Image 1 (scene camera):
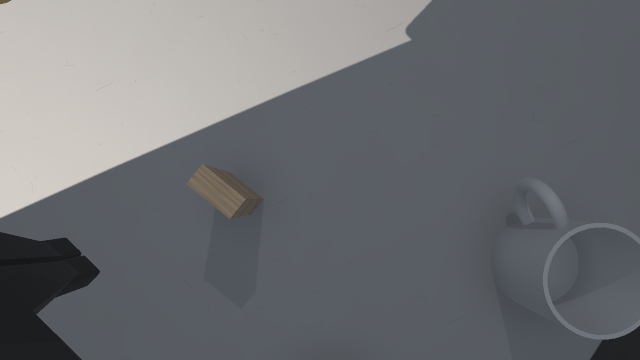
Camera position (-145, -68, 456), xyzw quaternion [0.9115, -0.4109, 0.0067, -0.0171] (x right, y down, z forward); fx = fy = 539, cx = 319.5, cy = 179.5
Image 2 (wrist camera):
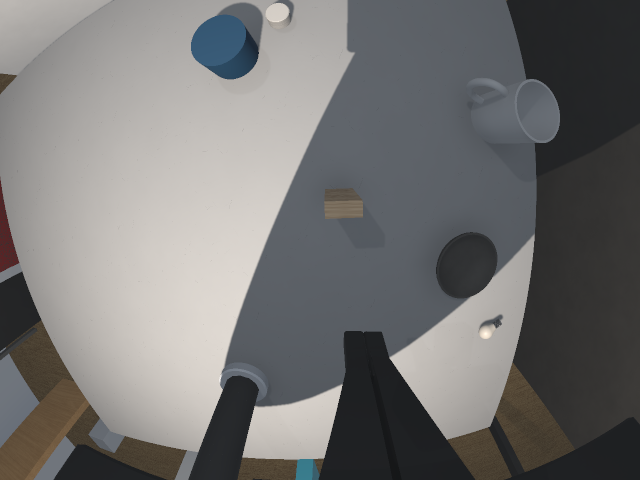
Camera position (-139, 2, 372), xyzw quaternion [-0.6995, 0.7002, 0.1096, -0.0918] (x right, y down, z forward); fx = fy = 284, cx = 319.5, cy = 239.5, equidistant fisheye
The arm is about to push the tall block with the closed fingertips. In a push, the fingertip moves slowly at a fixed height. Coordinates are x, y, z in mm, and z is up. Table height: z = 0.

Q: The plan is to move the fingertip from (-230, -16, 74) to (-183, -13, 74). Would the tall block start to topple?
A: Yes.
